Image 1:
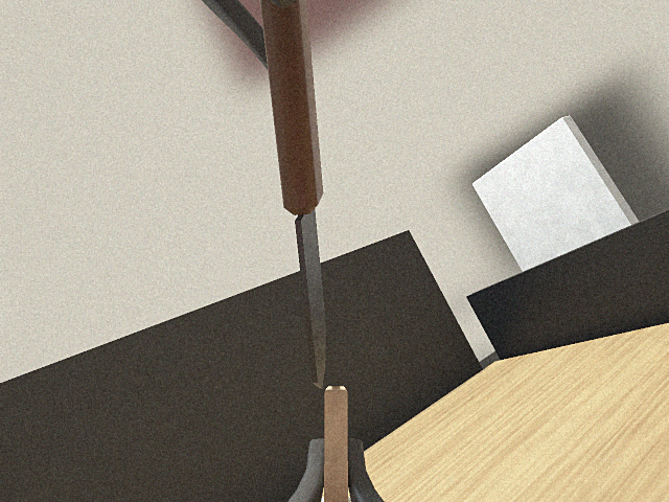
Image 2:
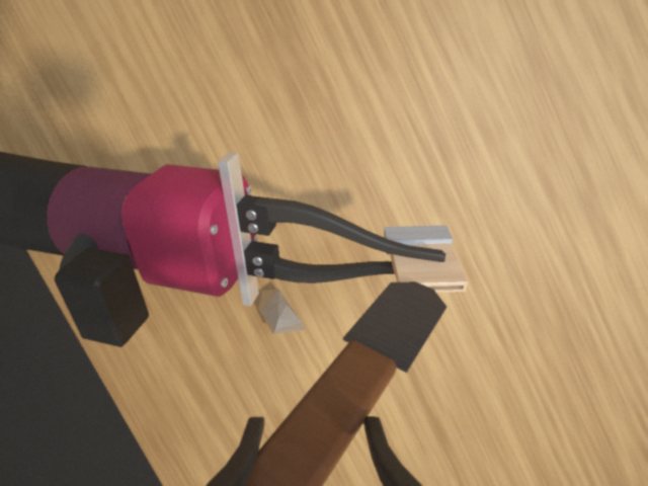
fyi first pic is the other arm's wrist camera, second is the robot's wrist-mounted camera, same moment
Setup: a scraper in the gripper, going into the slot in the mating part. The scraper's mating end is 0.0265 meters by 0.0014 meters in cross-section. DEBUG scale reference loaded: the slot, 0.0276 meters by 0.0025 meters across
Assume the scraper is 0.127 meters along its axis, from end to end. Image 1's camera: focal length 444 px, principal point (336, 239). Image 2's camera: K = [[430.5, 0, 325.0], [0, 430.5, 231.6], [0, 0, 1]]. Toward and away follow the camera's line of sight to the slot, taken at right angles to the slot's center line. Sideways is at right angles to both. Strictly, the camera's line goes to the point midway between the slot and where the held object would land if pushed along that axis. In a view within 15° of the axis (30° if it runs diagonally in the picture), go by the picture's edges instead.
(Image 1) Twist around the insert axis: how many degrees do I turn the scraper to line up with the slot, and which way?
5°, counterclockwise
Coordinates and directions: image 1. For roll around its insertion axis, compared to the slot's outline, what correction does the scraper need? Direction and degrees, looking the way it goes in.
Counterclockwise 5°
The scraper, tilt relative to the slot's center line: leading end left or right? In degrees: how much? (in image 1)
Right, 5 deg
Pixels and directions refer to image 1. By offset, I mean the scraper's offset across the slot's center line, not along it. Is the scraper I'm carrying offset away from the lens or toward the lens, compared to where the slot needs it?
It's offset toward the lens.
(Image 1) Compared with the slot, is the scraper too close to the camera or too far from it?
Too close
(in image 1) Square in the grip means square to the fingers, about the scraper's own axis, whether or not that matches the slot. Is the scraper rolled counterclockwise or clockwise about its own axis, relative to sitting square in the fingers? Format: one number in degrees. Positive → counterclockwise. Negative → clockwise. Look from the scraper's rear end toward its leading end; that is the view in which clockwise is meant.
-4
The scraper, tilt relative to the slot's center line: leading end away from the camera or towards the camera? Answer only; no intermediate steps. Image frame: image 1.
Away
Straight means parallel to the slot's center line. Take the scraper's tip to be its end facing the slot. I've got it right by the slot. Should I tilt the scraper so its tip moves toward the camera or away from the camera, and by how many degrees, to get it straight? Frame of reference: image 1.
Tip toward the camera, 34°
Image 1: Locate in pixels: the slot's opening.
(336, 388)
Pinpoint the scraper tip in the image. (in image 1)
(322, 378)
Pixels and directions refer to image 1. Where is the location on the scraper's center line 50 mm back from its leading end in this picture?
(305, 207)
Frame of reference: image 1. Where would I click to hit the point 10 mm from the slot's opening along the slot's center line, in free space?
(336, 352)
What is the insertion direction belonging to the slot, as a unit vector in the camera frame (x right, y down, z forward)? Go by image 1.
[0.00, 0.96, -0.29]
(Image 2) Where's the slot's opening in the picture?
(433, 288)
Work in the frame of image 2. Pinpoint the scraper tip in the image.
(424, 285)
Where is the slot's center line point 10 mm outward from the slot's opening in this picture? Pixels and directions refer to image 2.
(438, 303)
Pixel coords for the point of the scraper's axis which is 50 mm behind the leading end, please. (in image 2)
(373, 354)
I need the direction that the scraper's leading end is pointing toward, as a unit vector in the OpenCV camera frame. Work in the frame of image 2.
[0.54, -0.41, 0.73]
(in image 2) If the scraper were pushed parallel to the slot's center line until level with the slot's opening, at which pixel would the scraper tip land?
(423, 282)
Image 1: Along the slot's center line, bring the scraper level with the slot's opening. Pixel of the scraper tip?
(322, 388)
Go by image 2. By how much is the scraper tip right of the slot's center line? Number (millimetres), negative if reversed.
-3.5
